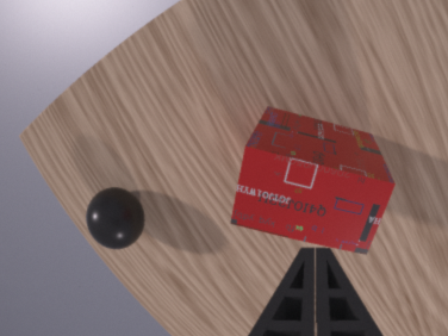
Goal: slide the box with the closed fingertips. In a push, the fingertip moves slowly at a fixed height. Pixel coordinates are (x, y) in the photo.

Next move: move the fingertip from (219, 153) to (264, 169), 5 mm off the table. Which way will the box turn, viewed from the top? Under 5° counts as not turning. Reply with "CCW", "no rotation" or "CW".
CCW

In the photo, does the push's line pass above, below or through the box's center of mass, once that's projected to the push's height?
Below it

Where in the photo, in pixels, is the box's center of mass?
(311, 172)

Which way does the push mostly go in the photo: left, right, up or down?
right
